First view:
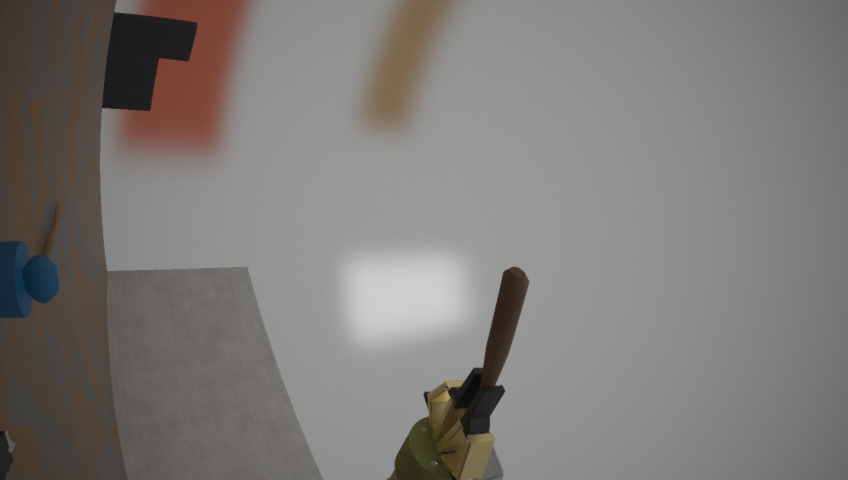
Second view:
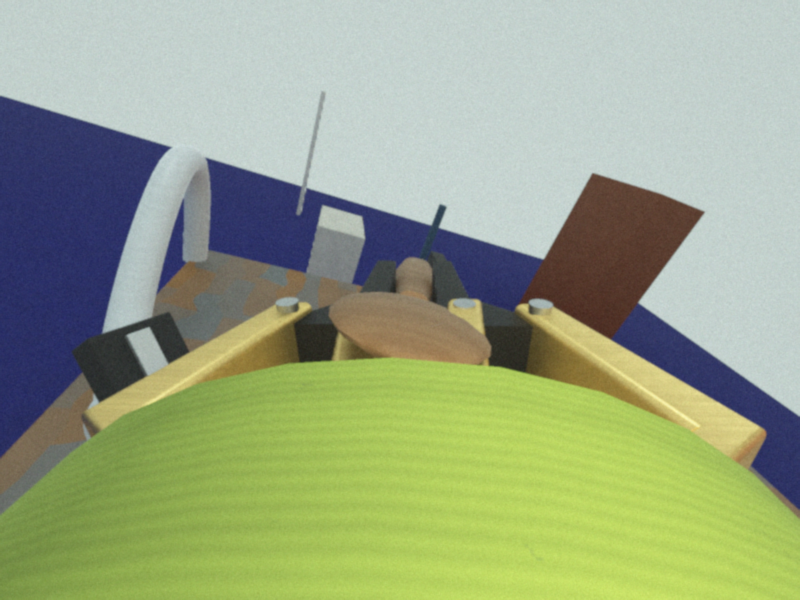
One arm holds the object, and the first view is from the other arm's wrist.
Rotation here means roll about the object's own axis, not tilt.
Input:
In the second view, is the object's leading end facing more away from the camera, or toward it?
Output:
away

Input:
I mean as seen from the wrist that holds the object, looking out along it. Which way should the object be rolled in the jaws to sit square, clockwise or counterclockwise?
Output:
counterclockwise

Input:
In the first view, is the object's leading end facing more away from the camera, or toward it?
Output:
toward

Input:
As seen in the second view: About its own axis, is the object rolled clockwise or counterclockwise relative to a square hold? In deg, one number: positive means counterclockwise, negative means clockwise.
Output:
-14
